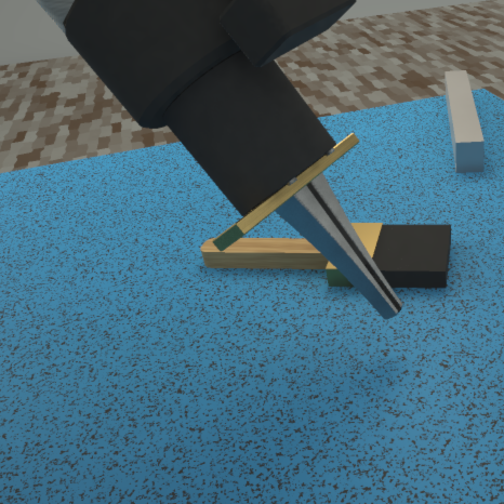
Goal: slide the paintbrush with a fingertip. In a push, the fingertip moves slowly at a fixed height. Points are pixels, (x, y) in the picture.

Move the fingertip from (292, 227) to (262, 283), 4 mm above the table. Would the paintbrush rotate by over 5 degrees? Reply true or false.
true
